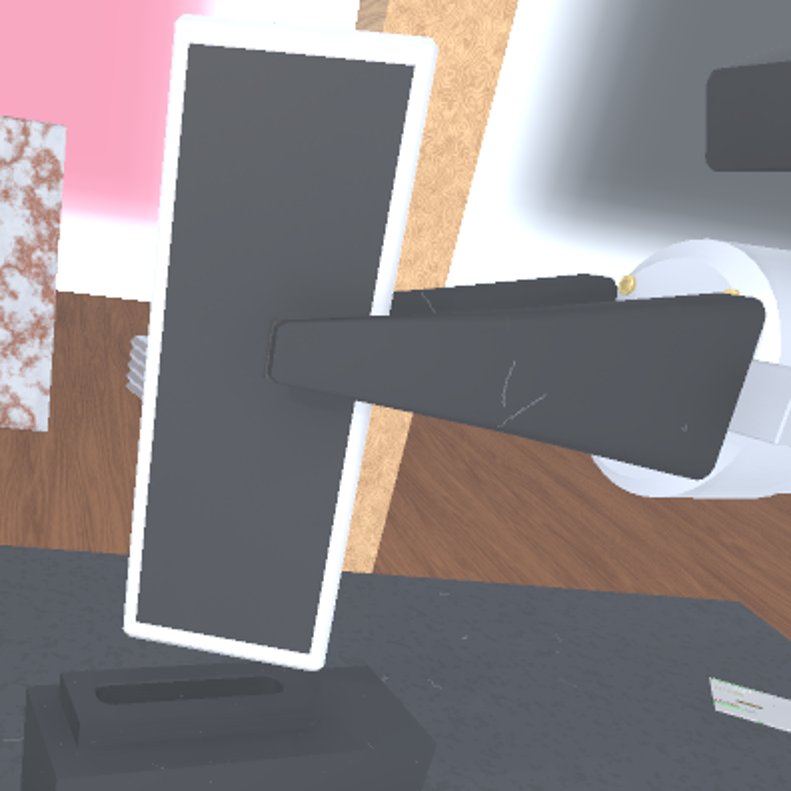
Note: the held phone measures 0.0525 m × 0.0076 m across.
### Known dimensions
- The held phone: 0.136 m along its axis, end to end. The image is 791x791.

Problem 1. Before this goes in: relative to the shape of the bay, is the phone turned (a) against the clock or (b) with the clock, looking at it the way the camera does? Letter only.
b
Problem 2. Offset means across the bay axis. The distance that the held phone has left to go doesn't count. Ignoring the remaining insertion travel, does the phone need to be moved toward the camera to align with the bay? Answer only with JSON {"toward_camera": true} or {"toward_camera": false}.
{"toward_camera": false}
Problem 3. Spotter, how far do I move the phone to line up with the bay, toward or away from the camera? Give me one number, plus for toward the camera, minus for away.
-12 mm
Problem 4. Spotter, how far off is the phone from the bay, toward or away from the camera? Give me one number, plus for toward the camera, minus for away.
+12 mm
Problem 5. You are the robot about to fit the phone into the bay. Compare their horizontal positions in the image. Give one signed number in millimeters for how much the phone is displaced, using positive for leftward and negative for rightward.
-6 mm
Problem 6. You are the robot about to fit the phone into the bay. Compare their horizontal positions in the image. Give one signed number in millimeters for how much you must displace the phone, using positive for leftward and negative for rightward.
+6 mm
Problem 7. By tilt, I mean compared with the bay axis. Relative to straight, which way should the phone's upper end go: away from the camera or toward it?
Its upper end should go toward the camera.
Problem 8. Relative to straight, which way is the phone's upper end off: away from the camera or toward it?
Its upper end is off away from the camera.
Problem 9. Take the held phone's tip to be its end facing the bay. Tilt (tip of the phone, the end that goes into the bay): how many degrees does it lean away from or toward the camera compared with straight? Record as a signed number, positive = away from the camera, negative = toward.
-5°
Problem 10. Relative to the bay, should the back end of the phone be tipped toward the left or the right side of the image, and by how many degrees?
Toward the right side, 2 degrees
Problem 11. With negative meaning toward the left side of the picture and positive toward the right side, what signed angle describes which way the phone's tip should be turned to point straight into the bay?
-2°
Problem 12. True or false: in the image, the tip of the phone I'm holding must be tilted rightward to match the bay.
False
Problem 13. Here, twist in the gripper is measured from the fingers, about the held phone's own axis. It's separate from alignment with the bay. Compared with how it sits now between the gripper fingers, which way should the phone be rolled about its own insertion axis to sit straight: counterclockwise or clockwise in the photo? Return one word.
counterclockwise
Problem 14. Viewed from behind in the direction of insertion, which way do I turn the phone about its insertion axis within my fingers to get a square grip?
Anticlockwise
